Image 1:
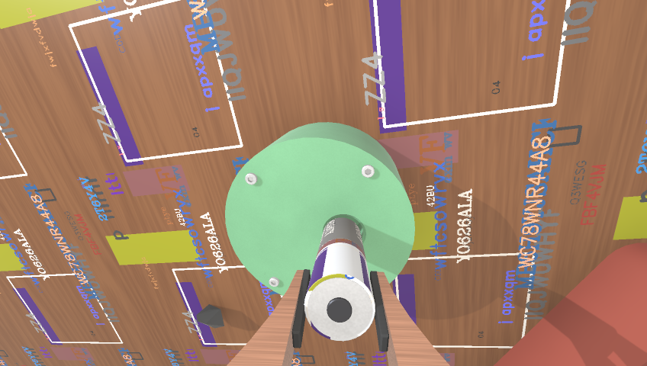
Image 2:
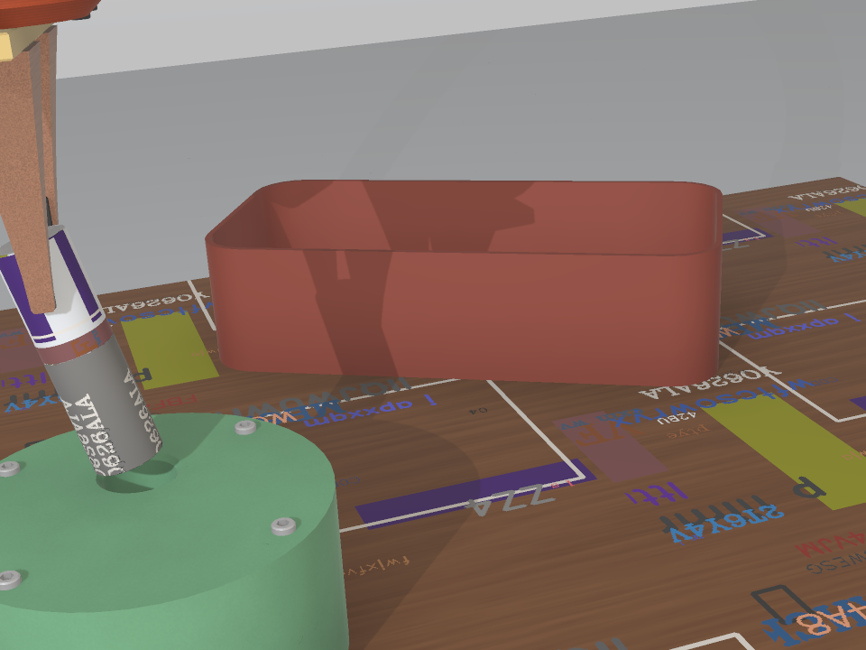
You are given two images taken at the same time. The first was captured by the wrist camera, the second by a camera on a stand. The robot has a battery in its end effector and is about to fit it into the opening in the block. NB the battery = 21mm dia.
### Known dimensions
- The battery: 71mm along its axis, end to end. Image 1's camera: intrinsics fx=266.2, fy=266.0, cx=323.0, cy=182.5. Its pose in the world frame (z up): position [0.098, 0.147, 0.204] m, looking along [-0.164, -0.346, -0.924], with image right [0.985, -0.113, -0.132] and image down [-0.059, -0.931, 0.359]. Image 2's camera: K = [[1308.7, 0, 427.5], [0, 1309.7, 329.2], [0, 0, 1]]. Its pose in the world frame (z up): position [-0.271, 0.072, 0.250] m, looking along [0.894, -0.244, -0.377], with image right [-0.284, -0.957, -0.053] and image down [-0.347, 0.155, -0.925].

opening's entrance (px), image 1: (344, 233)
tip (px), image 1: (341, 235)
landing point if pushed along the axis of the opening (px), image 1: (342, 230)
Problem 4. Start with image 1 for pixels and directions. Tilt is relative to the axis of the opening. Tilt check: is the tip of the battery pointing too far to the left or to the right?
left
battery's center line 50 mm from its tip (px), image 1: (340, 277)
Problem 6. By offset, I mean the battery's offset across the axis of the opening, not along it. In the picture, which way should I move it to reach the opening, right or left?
right
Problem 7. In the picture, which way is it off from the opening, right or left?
left
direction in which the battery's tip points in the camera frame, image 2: [0.31, 0.88, 0.35]
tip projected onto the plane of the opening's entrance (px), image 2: (132, 474)
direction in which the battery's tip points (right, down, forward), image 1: [0.08, -0.11, 0.99]
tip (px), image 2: (129, 457)
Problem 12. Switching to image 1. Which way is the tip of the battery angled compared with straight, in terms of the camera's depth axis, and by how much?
Away from the camera, 15°
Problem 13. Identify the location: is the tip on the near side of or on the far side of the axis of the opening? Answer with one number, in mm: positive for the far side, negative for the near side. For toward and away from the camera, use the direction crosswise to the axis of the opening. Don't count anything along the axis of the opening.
-1.9
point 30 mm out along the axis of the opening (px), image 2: (124, 379)
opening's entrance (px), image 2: (139, 472)
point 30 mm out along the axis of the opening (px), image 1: (340, 267)
